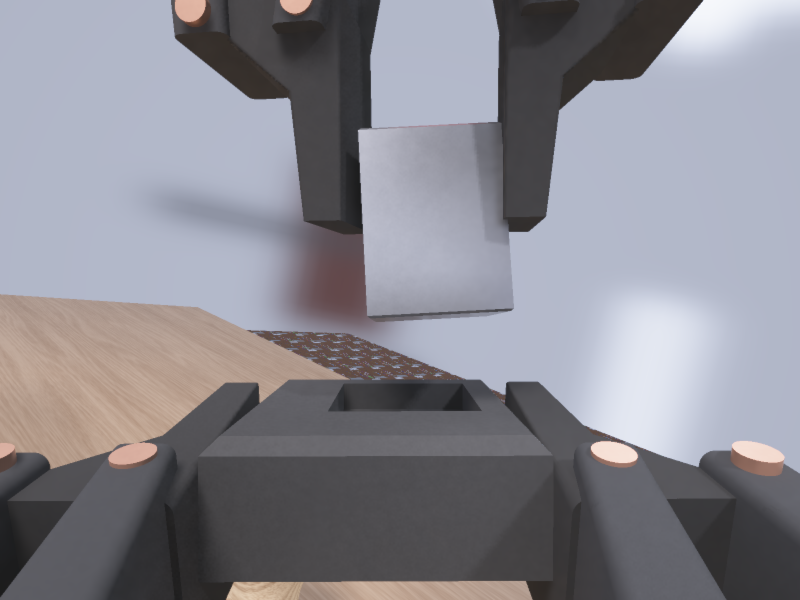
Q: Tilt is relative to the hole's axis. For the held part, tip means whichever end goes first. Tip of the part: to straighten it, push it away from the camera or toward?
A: Away
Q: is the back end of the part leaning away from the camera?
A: yes
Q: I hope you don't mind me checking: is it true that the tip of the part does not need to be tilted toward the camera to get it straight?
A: Yes
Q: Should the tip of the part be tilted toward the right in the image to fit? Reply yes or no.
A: no
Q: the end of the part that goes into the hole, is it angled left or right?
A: right
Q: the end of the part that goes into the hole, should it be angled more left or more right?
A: left
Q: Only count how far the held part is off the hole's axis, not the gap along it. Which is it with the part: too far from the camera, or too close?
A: Too close to the camera, 1.3 mm.
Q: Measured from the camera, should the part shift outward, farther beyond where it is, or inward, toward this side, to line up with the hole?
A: Outward
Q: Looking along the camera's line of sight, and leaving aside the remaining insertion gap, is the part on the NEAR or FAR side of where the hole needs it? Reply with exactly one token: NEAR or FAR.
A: NEAR
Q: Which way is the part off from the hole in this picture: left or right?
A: right
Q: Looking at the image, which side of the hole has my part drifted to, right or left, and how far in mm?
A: Right, 5.0 mm
